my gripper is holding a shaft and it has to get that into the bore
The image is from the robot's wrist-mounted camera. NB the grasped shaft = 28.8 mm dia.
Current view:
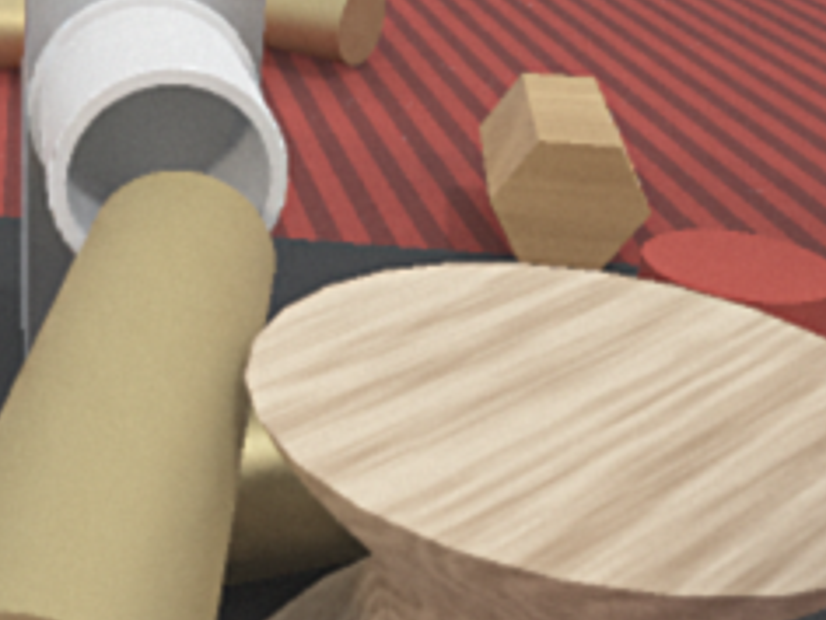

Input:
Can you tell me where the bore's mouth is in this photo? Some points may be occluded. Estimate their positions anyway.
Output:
(168, 182)
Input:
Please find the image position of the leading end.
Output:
(179, 259)
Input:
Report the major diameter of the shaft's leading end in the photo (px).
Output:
189
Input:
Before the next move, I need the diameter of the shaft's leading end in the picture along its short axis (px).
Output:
171
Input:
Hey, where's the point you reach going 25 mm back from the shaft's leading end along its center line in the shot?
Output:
(157, 328)
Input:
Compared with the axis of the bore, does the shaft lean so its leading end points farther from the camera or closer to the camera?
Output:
farther
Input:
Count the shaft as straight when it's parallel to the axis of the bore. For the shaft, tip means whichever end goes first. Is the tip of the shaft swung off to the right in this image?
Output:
Yes.
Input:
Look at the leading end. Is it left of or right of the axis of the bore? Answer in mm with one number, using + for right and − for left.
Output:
-1.9
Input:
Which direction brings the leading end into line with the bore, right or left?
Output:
right
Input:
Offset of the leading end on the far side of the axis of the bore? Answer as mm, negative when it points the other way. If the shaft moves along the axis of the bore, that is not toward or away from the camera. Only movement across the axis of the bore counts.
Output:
+6.0
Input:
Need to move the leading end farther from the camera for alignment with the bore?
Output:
no
